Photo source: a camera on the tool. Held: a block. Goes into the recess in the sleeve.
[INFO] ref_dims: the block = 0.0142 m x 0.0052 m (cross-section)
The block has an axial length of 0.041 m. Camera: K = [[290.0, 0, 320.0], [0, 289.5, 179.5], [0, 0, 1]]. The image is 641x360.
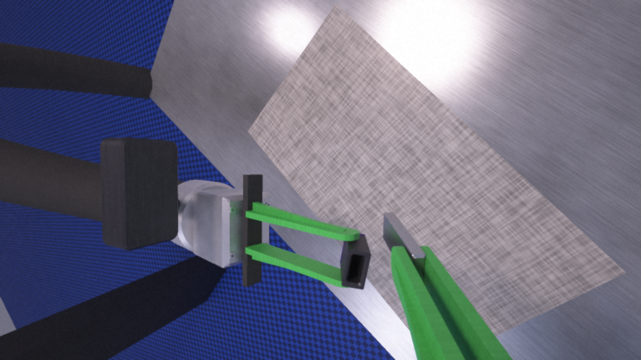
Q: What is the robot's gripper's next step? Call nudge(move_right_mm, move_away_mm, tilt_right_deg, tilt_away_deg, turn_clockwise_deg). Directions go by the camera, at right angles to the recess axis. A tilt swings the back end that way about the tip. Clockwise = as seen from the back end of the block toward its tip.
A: nudge(-22.7, 18.8, -3, -7, 12)
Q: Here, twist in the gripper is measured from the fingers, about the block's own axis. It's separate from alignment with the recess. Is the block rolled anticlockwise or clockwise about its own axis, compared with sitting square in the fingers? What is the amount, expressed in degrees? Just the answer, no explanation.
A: 0 degrees
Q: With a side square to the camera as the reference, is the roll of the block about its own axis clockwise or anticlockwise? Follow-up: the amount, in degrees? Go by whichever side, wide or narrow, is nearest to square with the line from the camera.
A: Clockwise, 31 degrees
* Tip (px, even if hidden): (387, 224)
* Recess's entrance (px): (356, 270)
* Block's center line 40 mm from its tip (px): (418, 271)
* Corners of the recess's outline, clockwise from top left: (352, 255), (365, 257), (359, 284), (346, 282)
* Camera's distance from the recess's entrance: 15.9 cm
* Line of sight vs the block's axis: 30 degrees
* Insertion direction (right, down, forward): [0.03, -0.19, 0.98]
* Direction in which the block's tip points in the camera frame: [-0.05, -0.28, 0.96]
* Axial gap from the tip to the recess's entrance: 1 mm
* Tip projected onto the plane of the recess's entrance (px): (387, 224)
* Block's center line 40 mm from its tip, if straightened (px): (409, 261)
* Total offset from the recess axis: 29 mm
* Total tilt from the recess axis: 8 degrees
